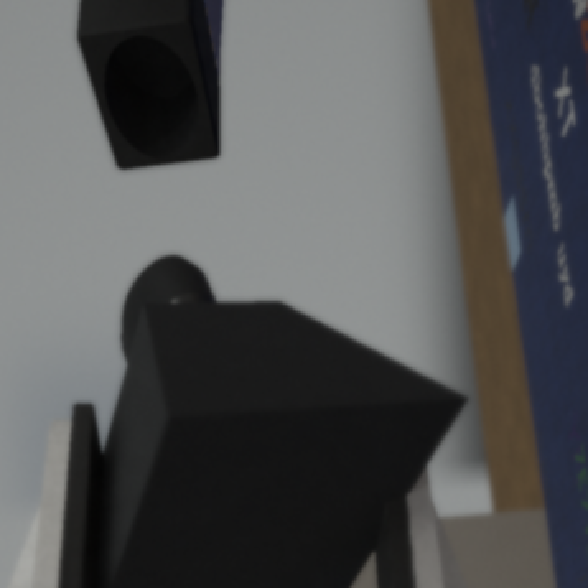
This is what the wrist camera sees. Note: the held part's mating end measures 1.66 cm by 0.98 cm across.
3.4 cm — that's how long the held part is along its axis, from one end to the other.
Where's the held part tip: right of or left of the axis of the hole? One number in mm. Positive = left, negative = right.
-1.5

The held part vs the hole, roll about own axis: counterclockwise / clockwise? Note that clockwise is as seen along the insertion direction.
Clockwise

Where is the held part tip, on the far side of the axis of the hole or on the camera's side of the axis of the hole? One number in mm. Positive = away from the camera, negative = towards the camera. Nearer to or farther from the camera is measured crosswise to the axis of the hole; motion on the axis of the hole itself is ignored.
7.3

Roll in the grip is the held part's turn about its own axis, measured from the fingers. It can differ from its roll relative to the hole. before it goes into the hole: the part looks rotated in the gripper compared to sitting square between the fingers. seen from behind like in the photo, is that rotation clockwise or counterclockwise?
clockwise

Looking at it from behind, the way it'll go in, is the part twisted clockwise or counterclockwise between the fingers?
clockwise

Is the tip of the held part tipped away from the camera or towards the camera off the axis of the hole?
Away

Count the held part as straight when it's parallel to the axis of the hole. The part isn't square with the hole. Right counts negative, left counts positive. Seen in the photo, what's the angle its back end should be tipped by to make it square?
17.4°

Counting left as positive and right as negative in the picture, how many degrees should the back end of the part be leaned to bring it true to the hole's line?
17.4°

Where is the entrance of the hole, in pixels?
[152, 100]

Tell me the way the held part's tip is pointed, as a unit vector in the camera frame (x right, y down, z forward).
[-0.31, -0.81, 0.50]

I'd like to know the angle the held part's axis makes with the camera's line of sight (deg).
47.3°

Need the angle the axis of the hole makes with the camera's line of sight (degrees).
39.8°

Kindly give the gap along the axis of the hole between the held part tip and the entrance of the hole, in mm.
23.8 mm

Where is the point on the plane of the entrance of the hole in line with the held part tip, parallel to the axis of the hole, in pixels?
[163, 151]
